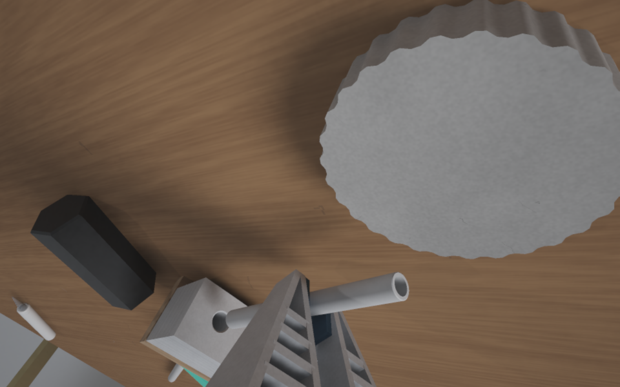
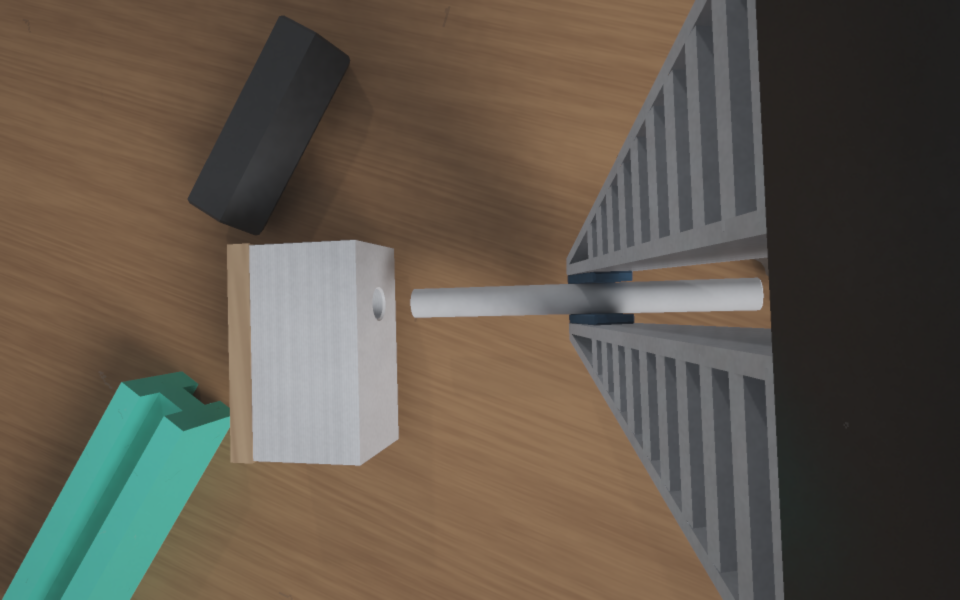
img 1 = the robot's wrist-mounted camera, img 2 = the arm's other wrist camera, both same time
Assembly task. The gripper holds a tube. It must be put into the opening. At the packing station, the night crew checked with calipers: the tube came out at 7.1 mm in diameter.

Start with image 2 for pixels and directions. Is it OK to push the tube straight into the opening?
Yes. It's lined up and straight, so slide it straight in.
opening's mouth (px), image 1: (221, 321)
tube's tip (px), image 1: (233, 319)
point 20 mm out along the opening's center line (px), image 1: (248, 316)
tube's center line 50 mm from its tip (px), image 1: (321, 301)
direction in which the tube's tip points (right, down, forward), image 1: [-0.66, 0.35, 0.67]
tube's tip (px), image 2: (415, 303)
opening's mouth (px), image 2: (379, 303)
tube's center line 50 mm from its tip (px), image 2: (622, 297)
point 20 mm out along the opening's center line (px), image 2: (455, 302)
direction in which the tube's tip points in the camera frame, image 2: [-0.97, 0.03, 0.23]
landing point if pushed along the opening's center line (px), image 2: (379, 304)
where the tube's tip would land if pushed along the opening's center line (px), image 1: (221, 321)
